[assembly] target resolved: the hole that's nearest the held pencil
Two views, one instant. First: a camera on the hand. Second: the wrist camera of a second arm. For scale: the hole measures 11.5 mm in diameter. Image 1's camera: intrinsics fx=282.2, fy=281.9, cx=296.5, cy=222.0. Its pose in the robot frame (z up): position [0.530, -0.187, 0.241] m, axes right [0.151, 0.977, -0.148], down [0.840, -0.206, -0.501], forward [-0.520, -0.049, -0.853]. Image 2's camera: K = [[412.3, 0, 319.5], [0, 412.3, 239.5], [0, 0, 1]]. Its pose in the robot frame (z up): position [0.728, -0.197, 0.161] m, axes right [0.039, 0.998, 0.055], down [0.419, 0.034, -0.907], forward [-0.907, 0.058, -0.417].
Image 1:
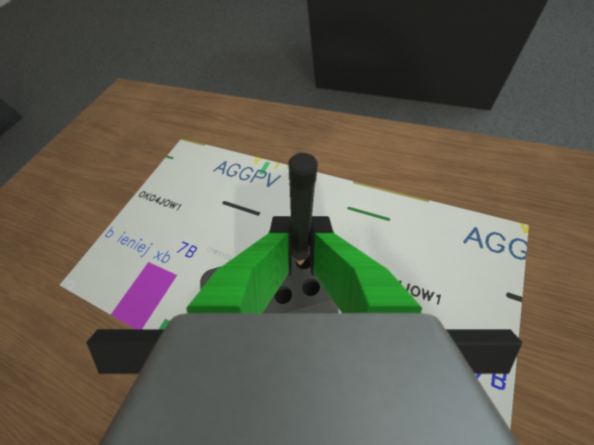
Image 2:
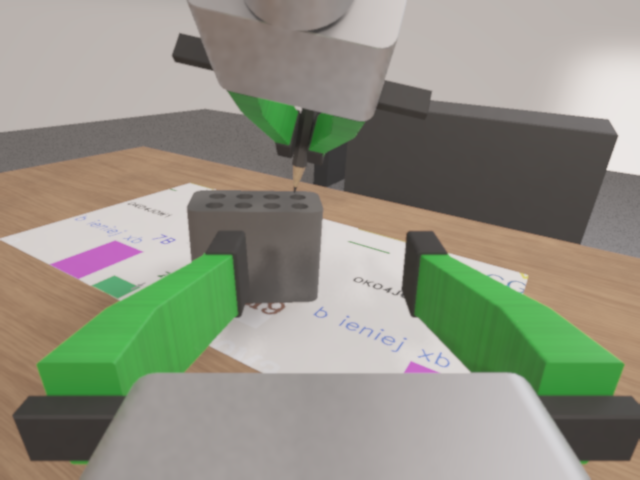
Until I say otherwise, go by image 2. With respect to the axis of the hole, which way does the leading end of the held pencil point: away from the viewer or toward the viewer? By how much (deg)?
Away, 3°
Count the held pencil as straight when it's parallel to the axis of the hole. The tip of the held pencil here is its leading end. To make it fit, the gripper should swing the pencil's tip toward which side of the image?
Right
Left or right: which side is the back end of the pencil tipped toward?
Right
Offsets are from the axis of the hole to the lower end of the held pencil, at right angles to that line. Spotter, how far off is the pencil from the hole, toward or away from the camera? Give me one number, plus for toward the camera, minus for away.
+3.9 mm
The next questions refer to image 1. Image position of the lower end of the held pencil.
(300, 264)
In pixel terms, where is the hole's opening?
(303, 261)
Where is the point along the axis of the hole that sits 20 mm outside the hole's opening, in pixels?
(299, 248)
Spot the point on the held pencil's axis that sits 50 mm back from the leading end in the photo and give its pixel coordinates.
(301, 229)
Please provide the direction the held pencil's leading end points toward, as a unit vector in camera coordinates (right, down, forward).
[0.00, 0.48, 0.88]
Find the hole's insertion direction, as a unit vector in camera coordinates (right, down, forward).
[0.15, 0.50, 0.85]
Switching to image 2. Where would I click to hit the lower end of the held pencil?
(294, 192)
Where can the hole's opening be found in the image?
(297, 197)
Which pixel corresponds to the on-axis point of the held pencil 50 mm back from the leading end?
(307, 119)
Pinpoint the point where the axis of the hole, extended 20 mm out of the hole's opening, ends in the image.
(298, 169)
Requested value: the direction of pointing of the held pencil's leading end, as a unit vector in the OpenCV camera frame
[-0.20, 0.87, 0.45]
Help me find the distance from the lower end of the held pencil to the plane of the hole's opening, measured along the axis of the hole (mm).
4.5 mm
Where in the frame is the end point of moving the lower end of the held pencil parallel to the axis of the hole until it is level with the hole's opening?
(294, 198)
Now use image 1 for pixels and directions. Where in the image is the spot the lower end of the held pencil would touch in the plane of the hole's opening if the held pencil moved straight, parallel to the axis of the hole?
(301, 267)
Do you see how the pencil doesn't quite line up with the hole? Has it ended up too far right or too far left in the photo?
It's ended up too far left.
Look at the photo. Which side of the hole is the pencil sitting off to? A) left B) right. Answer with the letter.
A
